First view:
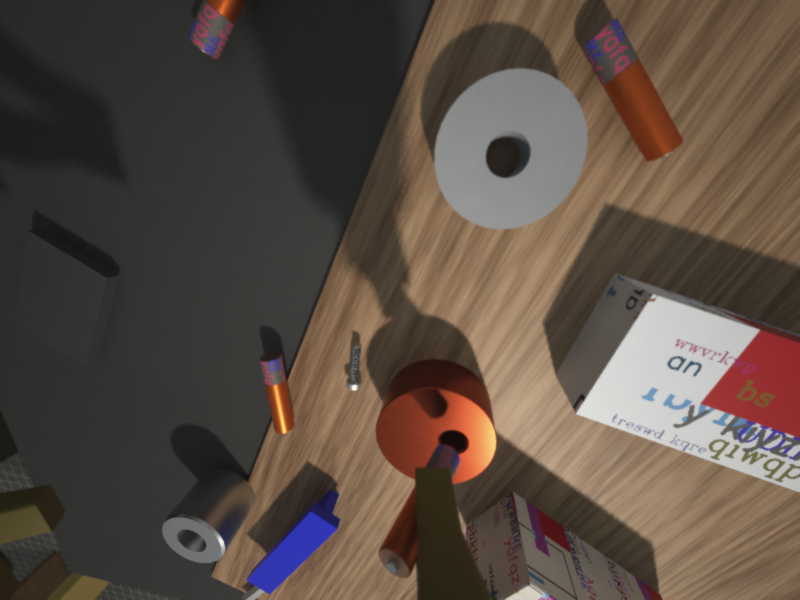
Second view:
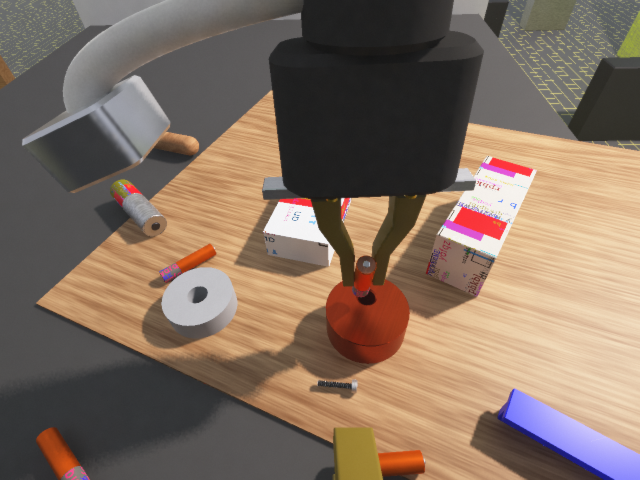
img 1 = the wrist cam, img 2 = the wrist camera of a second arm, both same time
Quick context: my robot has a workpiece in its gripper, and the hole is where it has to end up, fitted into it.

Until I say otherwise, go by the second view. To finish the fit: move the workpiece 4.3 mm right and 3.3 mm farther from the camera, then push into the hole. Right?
Not yet. Tilt the workpiece's back end 3.0° left and 18.8° farther from the camera, pivoting on its tip. Then make that move, and guide it straight in.
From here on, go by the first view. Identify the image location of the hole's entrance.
(453,442)
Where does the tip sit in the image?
(447,455)
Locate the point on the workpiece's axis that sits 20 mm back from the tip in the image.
(427,495)
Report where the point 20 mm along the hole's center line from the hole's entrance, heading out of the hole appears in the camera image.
(453,482)
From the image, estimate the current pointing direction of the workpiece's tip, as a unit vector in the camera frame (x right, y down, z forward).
[0.47, -0.29, 0.84]
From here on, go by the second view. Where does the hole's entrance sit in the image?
(366,296)
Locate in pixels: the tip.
(360,289)
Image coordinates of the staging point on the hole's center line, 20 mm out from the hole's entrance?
(368,278)
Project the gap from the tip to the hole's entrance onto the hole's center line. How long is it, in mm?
12.2 mm
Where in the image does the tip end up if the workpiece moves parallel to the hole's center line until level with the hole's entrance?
(359,300)
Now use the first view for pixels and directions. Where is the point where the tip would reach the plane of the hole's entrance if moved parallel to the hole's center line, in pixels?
(447,433)
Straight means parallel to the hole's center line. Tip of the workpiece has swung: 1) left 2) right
2
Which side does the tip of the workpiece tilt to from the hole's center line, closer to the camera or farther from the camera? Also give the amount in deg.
1.2° farther
